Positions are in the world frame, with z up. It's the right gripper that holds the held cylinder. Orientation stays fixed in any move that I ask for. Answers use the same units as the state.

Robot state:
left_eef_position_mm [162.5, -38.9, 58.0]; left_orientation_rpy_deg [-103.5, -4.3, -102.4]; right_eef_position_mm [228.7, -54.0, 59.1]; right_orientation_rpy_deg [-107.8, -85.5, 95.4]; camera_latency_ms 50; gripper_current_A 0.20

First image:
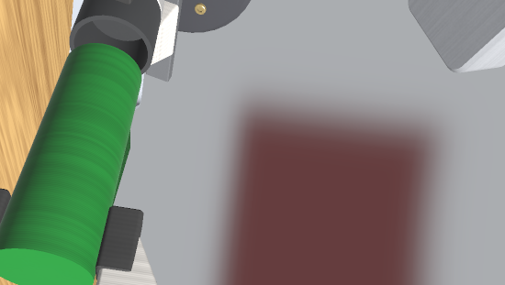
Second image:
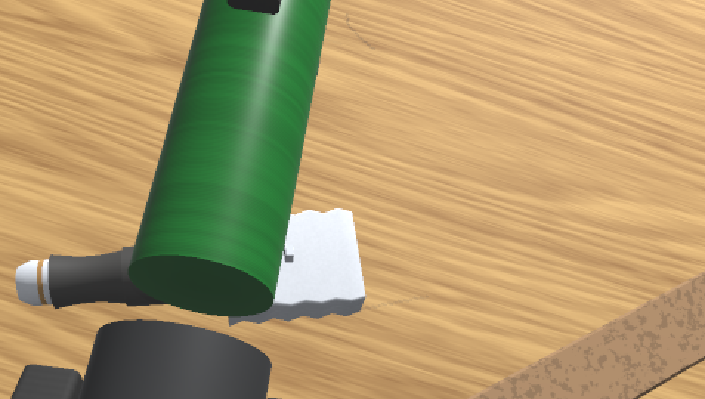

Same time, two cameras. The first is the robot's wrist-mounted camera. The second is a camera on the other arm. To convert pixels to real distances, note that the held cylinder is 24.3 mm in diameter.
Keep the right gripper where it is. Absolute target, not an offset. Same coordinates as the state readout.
[228.7, -54.0, 59.1]
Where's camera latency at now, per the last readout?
50 ms
